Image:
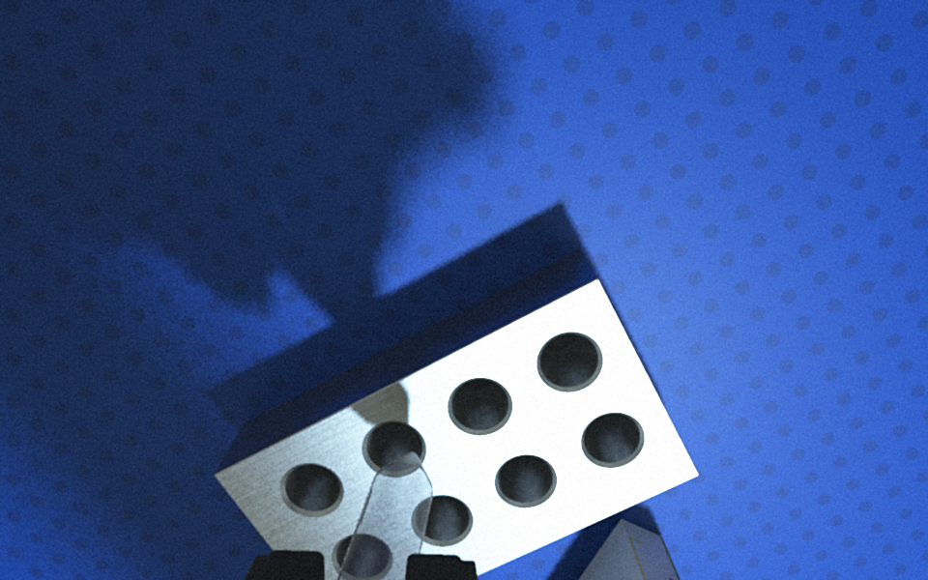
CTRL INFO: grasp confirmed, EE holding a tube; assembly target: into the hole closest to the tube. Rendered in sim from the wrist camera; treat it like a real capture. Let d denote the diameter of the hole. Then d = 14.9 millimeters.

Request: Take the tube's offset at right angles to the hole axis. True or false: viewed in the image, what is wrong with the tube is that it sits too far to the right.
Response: True

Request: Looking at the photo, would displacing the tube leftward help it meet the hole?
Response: Yes

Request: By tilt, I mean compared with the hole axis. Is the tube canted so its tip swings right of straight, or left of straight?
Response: Right

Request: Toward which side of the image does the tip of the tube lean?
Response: Right

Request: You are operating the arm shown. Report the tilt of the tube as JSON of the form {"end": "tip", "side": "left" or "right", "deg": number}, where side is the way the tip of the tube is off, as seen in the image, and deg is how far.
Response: {"end": "tip", "side": "right", "deg": 5}

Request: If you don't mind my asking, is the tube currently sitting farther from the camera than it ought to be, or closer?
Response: closer
